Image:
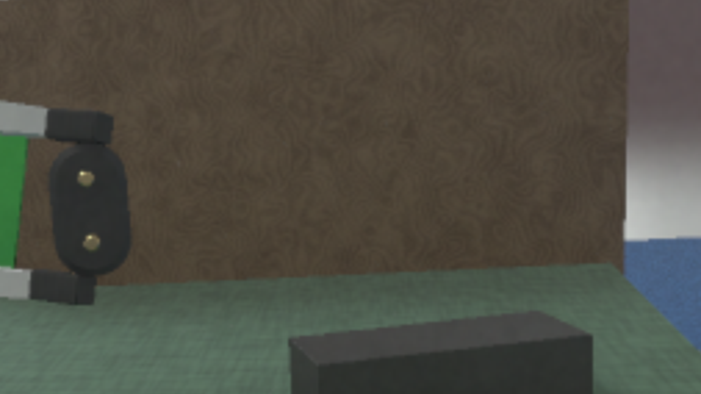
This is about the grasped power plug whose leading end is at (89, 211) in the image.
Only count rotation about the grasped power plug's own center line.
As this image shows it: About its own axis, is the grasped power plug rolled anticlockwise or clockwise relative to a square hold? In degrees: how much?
11.2° anticlockwise
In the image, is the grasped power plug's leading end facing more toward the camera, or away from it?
Toward
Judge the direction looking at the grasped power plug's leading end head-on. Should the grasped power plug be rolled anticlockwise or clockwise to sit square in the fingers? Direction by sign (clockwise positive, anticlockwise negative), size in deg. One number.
11.2
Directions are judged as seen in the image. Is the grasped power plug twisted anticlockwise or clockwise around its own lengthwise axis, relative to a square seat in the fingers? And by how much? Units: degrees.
11.2° anticlockwise
